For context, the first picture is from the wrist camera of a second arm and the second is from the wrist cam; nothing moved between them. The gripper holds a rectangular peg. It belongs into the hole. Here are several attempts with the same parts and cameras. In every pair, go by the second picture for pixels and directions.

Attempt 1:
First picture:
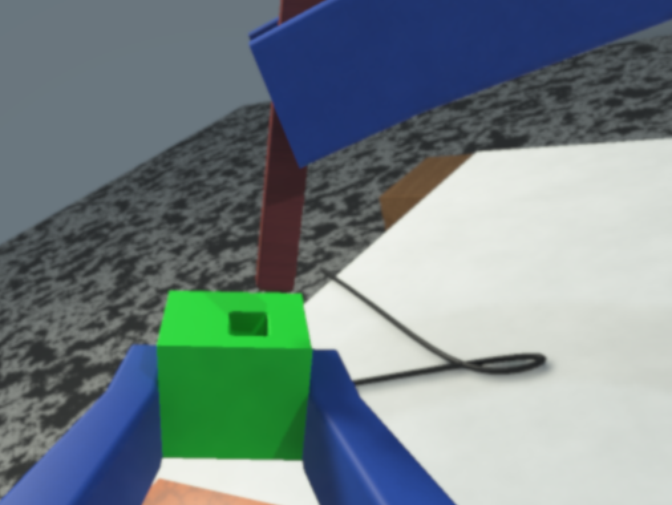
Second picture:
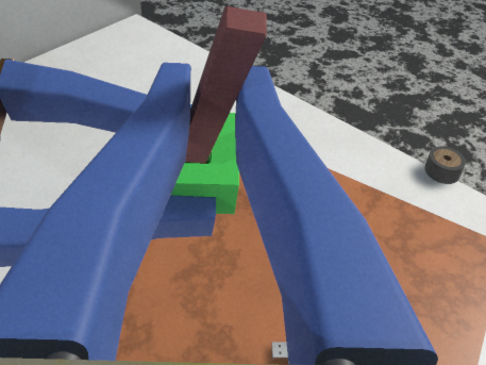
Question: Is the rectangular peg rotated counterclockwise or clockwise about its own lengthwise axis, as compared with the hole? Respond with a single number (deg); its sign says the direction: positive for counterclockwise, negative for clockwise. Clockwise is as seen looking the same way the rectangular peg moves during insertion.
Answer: 0
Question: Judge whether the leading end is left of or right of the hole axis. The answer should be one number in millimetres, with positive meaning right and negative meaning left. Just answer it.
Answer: -1.4
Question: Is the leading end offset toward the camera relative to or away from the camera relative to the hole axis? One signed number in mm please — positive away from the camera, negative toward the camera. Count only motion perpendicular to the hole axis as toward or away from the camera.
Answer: -4.8
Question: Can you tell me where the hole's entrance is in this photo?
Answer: x=195, y=153
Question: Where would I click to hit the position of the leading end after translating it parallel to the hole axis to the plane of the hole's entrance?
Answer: x=192, y=164

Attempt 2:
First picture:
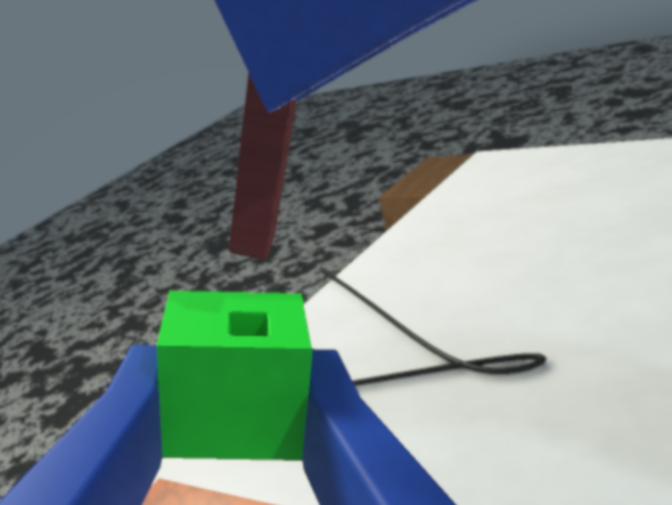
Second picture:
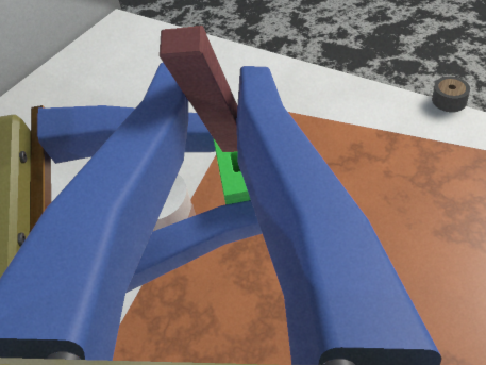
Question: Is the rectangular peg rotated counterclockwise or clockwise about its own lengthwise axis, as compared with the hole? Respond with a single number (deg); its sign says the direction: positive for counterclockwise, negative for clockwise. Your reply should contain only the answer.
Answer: -12
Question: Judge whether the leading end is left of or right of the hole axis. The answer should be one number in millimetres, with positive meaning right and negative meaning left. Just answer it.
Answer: -3.1
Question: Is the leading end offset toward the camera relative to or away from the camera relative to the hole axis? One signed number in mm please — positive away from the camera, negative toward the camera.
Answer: -0.3
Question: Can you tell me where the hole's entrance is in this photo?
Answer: x=245, y=160
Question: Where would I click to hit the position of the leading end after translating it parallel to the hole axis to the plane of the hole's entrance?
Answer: x=237, y=161
